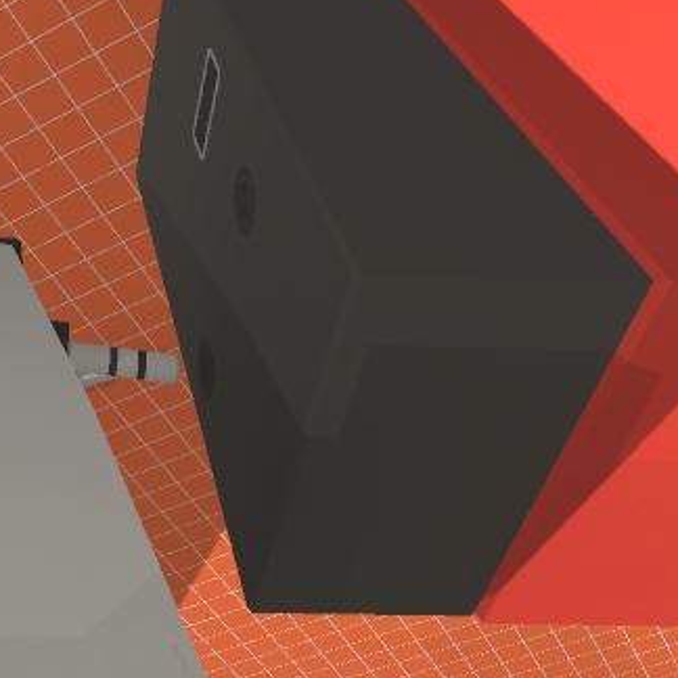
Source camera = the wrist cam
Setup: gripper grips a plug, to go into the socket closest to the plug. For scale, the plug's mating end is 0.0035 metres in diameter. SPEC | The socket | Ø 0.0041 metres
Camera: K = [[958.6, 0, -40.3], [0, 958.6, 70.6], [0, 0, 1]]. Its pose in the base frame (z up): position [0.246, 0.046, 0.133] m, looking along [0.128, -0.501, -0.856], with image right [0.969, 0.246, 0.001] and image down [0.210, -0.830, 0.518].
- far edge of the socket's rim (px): (201, 369)
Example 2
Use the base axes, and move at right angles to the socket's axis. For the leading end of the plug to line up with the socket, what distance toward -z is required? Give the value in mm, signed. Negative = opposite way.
0.0
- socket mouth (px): (205, 369)
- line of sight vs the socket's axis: 75°
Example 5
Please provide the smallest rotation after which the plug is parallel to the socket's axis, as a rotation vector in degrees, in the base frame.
[-2, 7, 1]
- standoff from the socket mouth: 3.3 mm
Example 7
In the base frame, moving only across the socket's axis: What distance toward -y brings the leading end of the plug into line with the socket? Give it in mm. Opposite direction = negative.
-0.2
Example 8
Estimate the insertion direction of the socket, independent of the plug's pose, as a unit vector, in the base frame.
[0.98, 0.22, 0.00]
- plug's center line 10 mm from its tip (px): (97, 359)
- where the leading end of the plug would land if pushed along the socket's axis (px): (205, 370)
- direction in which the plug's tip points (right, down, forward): [0.99, 0.10, -0.09]
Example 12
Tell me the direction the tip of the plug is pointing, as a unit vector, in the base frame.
[0.97, 0.21, 0.12]
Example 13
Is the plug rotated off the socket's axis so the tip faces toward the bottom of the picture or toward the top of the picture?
down
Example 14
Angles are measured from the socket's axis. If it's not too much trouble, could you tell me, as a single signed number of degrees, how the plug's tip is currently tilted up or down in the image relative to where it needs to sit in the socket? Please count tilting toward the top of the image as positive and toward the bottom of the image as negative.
-6°
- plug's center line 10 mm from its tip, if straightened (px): (98, 368)
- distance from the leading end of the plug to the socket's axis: 0.2 mm
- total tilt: 7°
